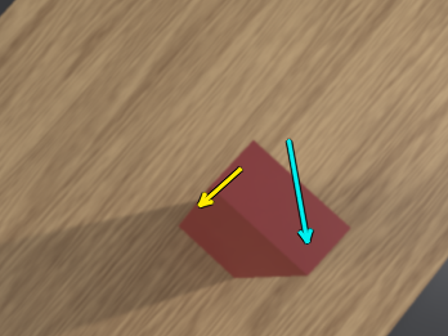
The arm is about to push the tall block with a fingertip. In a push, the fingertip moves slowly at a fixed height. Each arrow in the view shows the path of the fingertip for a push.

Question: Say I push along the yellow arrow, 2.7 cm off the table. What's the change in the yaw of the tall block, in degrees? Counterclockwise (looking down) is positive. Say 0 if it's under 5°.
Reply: 30
